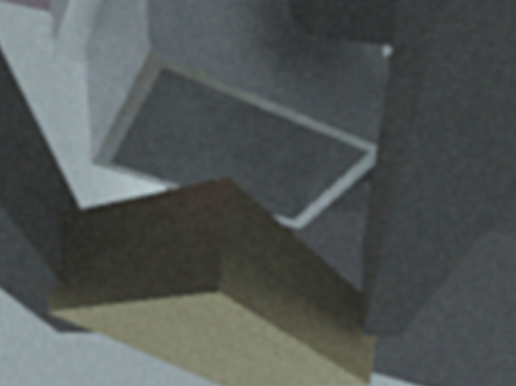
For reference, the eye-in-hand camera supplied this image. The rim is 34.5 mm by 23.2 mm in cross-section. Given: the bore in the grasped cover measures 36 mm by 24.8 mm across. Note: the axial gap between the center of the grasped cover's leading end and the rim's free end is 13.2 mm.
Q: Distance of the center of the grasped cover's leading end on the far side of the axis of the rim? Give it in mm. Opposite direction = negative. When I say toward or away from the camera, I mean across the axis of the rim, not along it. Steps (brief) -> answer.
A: Leading end at (234, 264), rim at (240, 157)
Gap along the axis ≈ 13.2 mm
Pushed straight on, it lands at (229, 170)
Its miss has a component of 13.2 px away from the camera
Scale that way ≈ 4.42 px/mm
Offset = 13.2 / 4.42 = 3.0 mm
=> 3.0
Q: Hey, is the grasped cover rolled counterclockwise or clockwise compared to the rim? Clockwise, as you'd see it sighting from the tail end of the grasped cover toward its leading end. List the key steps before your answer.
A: Across its leading end, its midline runs from (160, 274) to (318, 252)
Matched to the rim, that would run from (194, 289) to (283, 232)
So it's rolled about 27° clockwise
=> Clockwise
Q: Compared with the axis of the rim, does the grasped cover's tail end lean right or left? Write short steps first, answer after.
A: Leading end at (234, 264)
10 mm back along its center line: (228, 335)
If it were straight, that would be at (237, 334)
The difference has a component of 9.9 px left
At about 6.91 px/mm, that's 9.9 / 6.91 = 1.4 mm
Its tail end leans asin(1.4 / 10) = 8° that way, so its leading end points right
=> Left
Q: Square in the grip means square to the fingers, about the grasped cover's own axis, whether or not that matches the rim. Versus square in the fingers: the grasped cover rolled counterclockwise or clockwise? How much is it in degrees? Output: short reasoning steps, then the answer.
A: Across its leading end, its midline runs from (160, 274) to (318, 252)
Square in the fingers, that would run from (136, 251) to (330, 276)
So it's rolled about 31° counterclockwise
=> Counterclockwise, 31°
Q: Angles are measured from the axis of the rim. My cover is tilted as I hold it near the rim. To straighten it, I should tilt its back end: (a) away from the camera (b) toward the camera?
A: b
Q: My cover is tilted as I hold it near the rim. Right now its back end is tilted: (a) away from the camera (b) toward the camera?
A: a
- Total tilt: 9°
